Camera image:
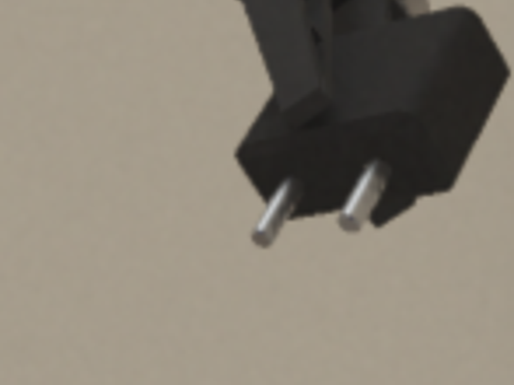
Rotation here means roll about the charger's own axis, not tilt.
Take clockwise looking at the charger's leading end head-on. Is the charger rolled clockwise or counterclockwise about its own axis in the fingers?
Clockwise
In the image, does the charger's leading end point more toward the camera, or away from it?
Toward
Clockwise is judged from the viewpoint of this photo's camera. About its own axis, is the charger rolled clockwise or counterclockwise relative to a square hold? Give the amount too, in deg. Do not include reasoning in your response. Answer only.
8° clockwise
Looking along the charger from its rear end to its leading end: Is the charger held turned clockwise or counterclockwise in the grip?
Counterclockwise
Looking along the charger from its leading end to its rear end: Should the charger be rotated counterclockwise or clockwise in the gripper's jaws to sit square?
Counterclockwise
